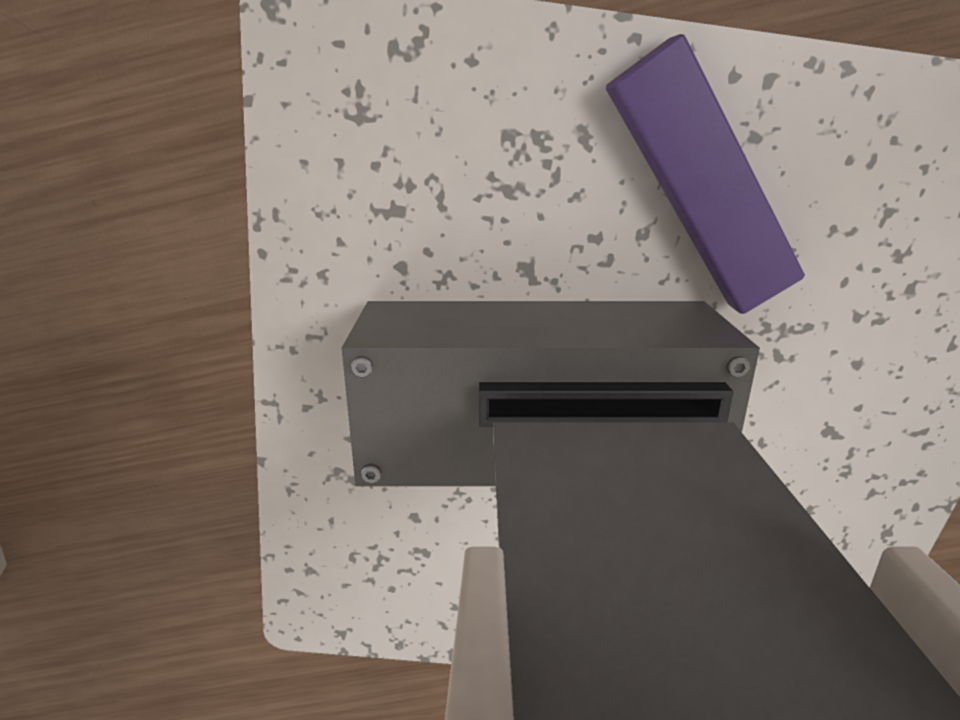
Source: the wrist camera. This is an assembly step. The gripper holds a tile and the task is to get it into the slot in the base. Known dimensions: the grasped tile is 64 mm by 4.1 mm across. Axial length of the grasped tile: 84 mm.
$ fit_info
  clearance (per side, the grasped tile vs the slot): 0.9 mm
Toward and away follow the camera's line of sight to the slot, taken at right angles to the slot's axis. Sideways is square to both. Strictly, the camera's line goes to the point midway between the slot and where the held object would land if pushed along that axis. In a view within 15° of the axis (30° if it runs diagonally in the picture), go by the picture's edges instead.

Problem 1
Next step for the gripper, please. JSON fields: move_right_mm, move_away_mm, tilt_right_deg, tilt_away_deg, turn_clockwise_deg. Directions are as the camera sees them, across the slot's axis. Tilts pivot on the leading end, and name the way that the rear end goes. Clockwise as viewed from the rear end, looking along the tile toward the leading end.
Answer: {"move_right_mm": 0.2, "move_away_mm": -0.3, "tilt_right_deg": 0, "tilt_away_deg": 0, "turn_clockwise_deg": 0}
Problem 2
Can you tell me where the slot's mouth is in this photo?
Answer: (604, 409)
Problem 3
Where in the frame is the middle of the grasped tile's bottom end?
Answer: (612, 428)
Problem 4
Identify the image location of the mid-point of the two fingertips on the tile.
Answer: (684, 594)
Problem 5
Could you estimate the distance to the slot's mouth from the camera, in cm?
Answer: 16.7 cm
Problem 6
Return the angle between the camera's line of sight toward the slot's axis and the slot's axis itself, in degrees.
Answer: 31.1°
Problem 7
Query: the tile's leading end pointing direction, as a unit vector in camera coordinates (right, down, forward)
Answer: [0.00, -0.40, 0.92]
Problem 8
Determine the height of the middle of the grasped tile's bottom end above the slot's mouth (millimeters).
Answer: 9.9 mm
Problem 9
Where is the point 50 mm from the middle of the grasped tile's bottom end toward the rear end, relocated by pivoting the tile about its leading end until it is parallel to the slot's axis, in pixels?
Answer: (670, 564)
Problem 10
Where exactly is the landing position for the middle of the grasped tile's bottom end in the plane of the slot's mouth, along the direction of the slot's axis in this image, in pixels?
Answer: (604, 410)
